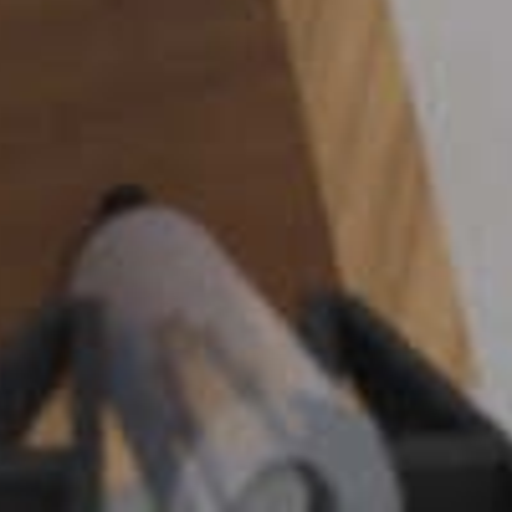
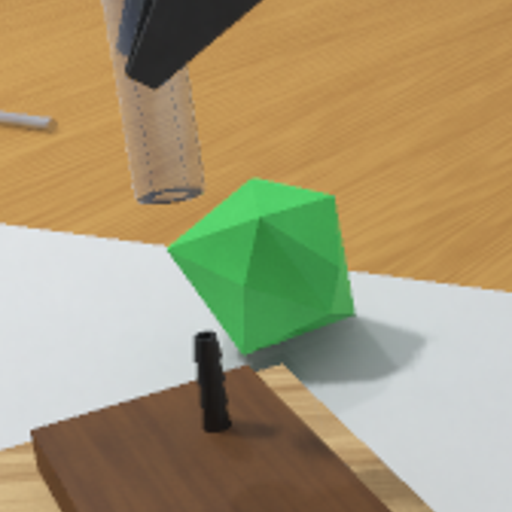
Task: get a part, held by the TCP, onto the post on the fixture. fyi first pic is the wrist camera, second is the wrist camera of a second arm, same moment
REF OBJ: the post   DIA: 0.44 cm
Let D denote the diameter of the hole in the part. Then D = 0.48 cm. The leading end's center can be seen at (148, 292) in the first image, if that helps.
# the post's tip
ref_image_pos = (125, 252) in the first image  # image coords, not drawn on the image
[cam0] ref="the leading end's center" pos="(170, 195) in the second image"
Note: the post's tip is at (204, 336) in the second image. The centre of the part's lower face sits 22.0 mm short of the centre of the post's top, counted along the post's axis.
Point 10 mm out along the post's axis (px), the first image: (124, 283)
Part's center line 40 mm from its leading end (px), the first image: (268, 489)
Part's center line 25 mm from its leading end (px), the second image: (143, 20)
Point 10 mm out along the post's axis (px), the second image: (196, 274)
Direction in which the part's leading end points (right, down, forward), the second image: [0.10, 0.96, 0.27]
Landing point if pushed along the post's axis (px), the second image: (190, 333)
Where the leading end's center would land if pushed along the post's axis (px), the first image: (146, 223)

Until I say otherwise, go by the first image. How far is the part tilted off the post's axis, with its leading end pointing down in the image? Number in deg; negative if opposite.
0

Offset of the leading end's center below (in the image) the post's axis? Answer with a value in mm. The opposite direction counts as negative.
-1.9

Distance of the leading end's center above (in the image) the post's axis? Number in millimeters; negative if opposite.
+1.9

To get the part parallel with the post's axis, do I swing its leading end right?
Yes

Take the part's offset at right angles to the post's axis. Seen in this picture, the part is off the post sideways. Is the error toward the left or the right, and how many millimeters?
Toward the right, 1.6 mm

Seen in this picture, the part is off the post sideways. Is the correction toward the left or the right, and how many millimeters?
Toward the left, 1.6 mm

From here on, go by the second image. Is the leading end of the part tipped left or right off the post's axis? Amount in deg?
Right, 1°
